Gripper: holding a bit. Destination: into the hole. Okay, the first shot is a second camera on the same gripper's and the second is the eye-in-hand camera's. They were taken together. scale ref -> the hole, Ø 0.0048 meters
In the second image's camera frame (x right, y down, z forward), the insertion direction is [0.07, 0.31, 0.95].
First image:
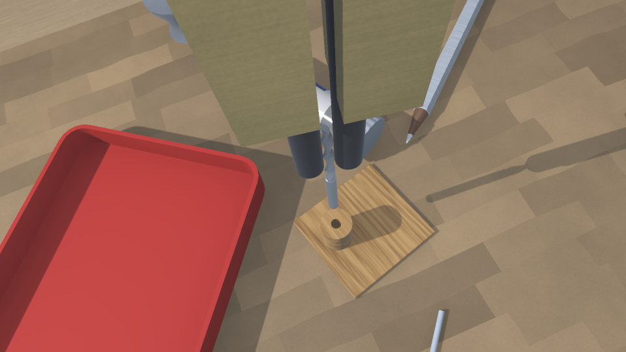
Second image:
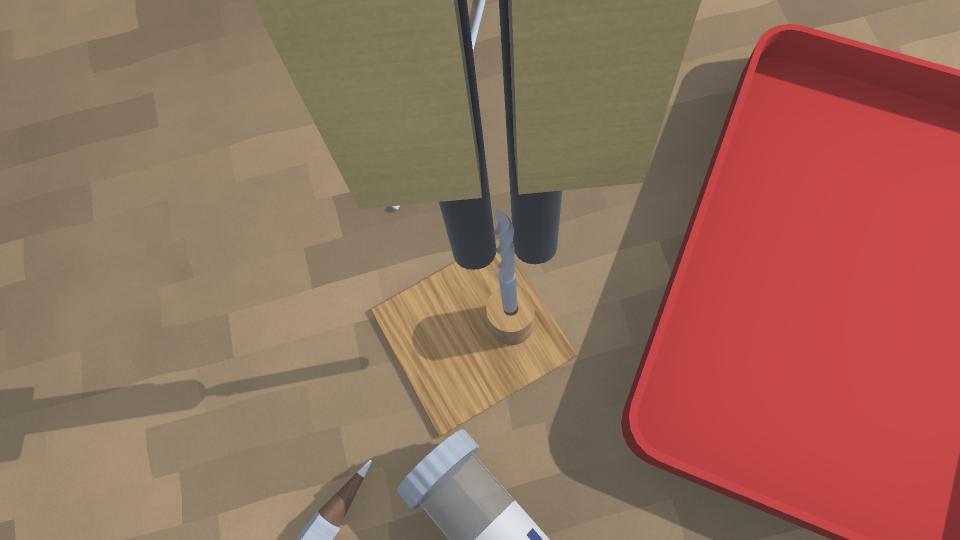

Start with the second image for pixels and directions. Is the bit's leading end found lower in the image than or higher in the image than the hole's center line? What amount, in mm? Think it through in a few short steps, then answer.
Leading end at [509, 305], hole at [510, 308]
Gap along the axis ≈ 15.6 mm
Pushed straight in, it lands at [511, 319]
Its miss has a component of 10.8 px down in the image
Scale that way ≈ 3.08 px/mm
Offset = 10.8 / 3.08 = 3.5 mm
=> lower, 3.5 mm
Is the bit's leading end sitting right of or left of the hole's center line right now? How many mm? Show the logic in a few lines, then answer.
Leading end at [509, 305], hole at [510, 308]
Gap along the axis ≈ 15.6 mm
Pushed straight in, it lands at [511, 319]
Its miss has a component of 0.4 px right
Scale that way ≈ 3.18 px/mm
Offset = 0.4 / 3.18 = 0.1 mm
=> right, 0.1 mm
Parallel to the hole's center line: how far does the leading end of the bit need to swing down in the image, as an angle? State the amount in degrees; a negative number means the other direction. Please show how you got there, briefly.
Leading end at [509, 305]
50 mm back along its center line: [504, 246]
If it were straight, that would be at [504, 246]
The difference has a component of 0.0 px down in the image
At about 4.22 px/mm, that's 0.0 / 4.22 = 0.0 mm
Its top leans asin(0.0 / 50) = 0° that way
=> 0
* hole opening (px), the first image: [336, 223]
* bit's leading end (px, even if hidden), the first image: [333, 204]
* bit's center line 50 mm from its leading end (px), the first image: [327, 152]
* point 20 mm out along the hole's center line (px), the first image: [334, 208]
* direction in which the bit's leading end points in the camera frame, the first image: [0.08, 0.42, 0.90]
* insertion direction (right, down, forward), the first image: [0.08, 0.42, 0.90]
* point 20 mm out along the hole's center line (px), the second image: [508, 290]
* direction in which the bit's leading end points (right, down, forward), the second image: [0.07, 0.31, 0.95]
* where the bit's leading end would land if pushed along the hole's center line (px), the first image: [334, 216]
